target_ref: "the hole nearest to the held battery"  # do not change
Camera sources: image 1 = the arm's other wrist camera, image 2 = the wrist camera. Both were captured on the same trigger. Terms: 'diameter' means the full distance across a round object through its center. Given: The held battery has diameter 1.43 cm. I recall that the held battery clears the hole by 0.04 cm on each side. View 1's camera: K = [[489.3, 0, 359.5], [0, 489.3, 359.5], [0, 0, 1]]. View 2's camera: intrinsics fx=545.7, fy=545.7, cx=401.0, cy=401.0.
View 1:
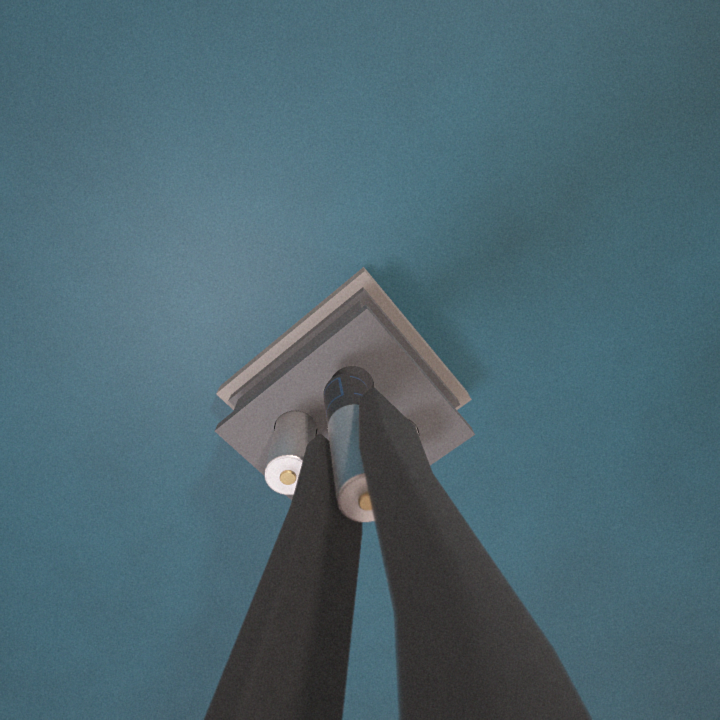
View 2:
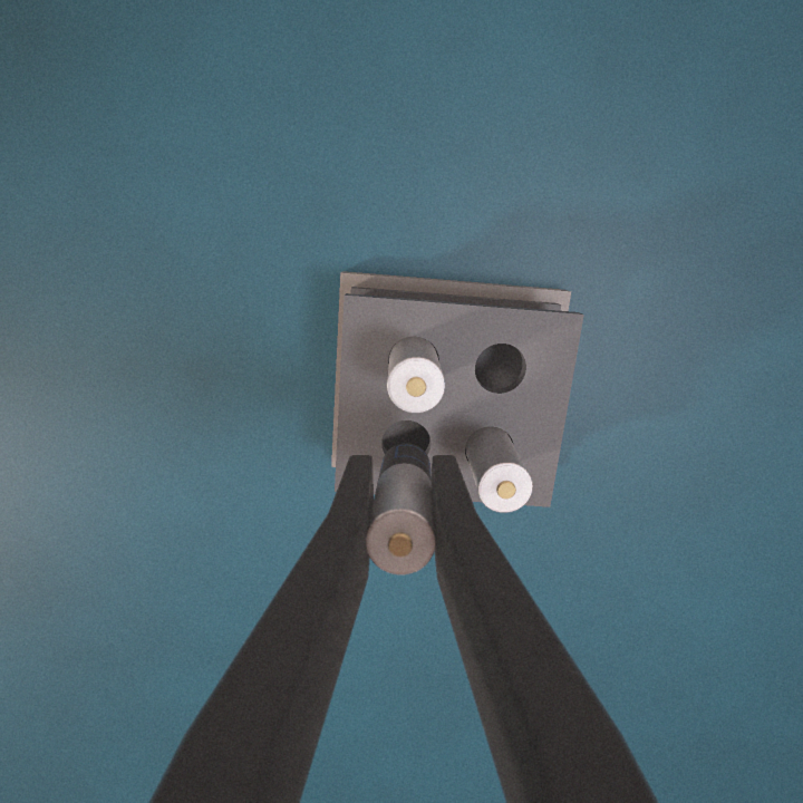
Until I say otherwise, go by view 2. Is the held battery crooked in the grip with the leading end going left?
No
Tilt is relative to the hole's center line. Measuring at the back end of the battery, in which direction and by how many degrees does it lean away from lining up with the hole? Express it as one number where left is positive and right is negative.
+2°
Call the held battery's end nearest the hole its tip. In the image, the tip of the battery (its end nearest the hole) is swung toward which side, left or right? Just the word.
right
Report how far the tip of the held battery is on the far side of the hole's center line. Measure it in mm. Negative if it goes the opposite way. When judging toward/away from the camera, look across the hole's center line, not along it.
3.3
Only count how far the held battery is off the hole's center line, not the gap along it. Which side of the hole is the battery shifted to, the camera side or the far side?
The far side, 3.3 mm.
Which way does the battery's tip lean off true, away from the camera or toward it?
Away
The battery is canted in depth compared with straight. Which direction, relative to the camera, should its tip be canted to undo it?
Toward the camera
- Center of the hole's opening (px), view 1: (351, 386)
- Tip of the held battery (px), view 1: (345, 392)
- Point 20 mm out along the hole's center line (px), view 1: (353, 415)
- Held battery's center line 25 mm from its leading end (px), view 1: (355, 437)
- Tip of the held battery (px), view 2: (406, 466)
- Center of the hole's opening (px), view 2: (406, 443)
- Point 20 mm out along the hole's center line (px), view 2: (407, 470)
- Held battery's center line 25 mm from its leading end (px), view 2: (403, 497)
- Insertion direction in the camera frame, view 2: [0.00, -0.29, 0.96]
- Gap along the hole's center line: 9.7 mm
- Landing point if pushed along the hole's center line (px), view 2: (405, 453)
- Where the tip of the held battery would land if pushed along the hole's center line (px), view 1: (345, 379)
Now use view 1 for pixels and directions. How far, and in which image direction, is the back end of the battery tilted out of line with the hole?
5° to the right
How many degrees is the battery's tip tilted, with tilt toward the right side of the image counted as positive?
-5°
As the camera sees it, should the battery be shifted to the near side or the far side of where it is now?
the far side
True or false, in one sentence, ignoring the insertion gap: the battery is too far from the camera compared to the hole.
False, it is not too far from the camera.
